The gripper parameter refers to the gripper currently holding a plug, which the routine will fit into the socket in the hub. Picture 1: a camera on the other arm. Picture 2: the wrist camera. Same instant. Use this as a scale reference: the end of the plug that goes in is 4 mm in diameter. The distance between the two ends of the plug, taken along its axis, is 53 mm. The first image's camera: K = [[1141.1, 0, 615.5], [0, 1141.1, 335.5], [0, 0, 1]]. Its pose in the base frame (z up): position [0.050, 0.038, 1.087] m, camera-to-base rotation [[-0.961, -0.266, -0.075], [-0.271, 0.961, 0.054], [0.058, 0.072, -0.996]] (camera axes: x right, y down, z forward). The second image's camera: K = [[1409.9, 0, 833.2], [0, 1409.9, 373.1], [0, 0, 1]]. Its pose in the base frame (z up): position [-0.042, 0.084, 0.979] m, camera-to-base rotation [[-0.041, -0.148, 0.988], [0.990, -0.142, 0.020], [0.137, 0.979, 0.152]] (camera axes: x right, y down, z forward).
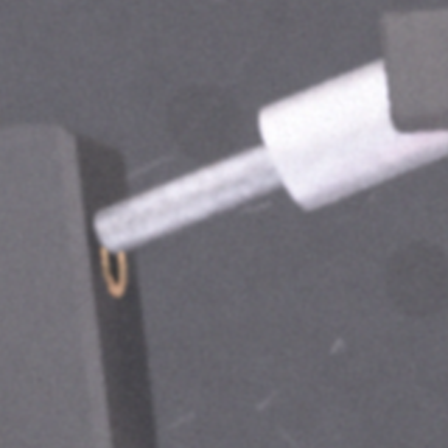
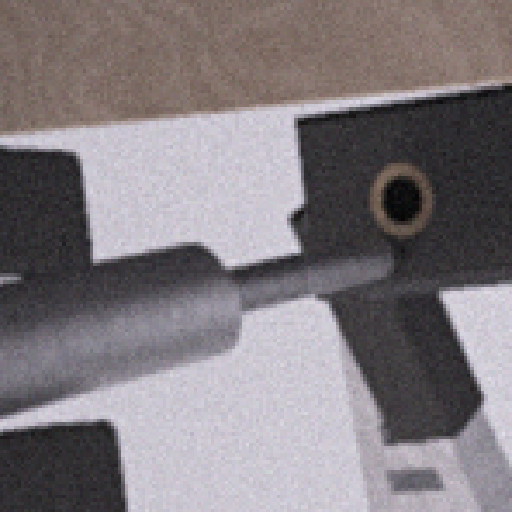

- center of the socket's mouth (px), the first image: (113, 260)
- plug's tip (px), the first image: (102, 235)
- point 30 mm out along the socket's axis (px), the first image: (437, 233)
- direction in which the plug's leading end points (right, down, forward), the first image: [-0.93, 0.37, 0.04]
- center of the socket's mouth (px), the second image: (401, 200)
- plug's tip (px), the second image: (384, 254)
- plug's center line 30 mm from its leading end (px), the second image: (59, 335)
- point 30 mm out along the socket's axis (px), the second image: (143, 193)
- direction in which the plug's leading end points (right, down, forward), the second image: [0.56, -0.27, 0.78]
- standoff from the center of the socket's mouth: 0.6 mm
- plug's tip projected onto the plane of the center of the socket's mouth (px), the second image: (388, 254)
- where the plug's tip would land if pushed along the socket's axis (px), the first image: (95, 235)
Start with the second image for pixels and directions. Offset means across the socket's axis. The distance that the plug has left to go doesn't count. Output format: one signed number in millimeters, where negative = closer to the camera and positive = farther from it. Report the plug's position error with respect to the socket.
1.7
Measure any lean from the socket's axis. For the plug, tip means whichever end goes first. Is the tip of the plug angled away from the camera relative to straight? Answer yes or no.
no
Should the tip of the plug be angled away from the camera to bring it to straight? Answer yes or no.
yes
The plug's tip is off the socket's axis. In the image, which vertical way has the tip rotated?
Up
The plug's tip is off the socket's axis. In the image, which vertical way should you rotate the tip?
Down
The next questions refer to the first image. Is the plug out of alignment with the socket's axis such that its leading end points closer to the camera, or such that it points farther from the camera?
farther
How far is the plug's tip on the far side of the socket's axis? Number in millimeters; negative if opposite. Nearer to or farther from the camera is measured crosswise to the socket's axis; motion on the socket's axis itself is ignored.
-4.6
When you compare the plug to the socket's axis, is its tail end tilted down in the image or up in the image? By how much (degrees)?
up, 17 degrees
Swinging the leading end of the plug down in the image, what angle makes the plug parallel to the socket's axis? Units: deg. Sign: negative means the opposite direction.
-17
